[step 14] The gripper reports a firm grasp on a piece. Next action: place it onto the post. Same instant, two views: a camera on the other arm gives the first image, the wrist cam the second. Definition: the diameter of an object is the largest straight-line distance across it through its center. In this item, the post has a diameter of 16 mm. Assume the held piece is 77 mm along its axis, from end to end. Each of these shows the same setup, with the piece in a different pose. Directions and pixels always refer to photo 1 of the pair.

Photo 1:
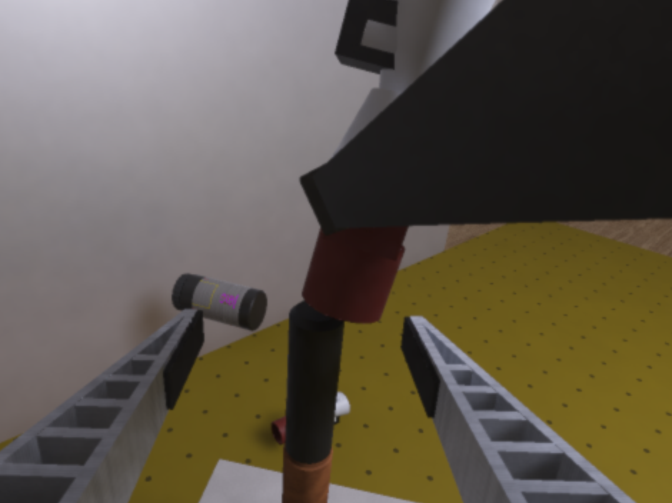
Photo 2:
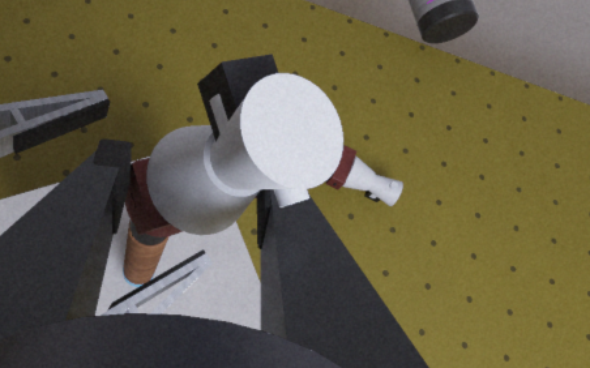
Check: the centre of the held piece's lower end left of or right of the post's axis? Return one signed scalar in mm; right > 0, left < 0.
6.3

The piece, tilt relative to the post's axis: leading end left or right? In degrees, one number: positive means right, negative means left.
-11.8

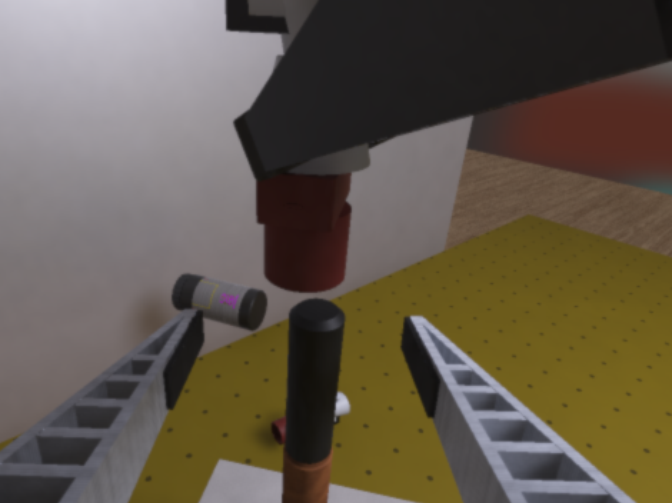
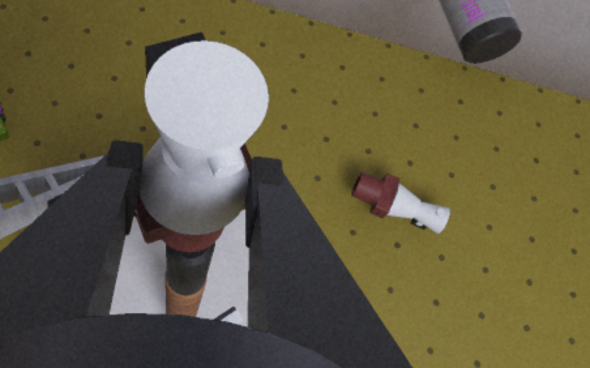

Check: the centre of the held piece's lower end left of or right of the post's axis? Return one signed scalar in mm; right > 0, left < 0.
-4.2

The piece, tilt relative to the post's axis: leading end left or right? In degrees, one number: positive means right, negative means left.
-0.2

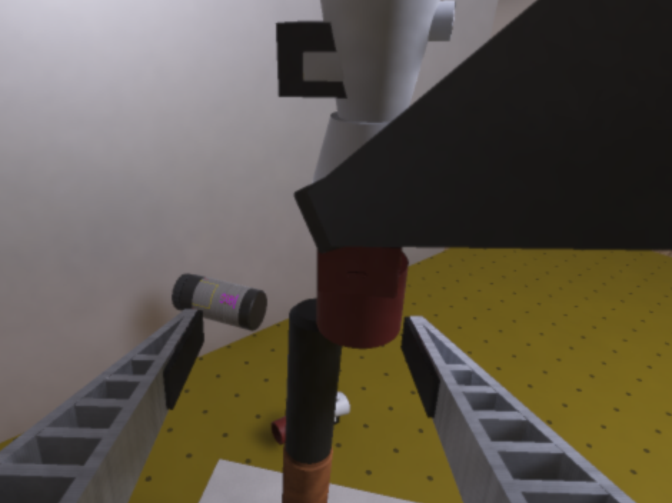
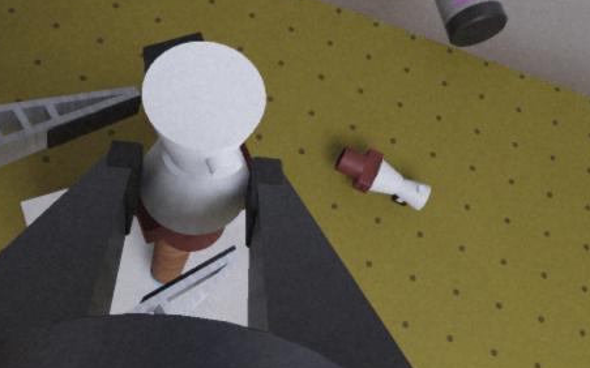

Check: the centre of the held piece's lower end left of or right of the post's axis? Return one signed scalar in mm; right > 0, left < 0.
11.4

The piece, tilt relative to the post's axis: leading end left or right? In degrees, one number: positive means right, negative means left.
2.8

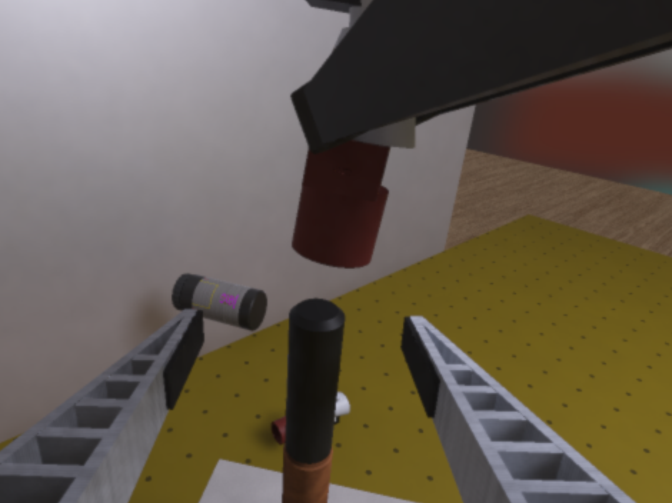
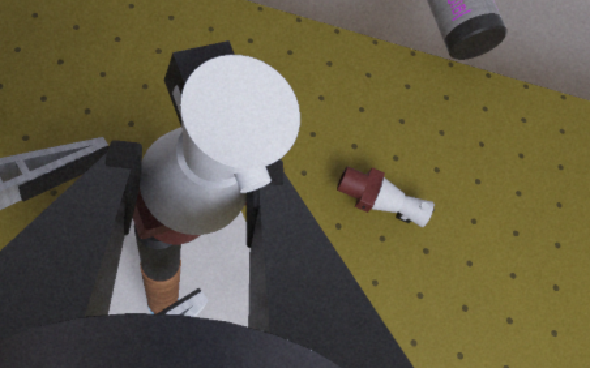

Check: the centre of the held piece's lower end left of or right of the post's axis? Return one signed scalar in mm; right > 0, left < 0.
2.6

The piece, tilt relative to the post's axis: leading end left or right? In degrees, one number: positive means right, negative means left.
-7.6
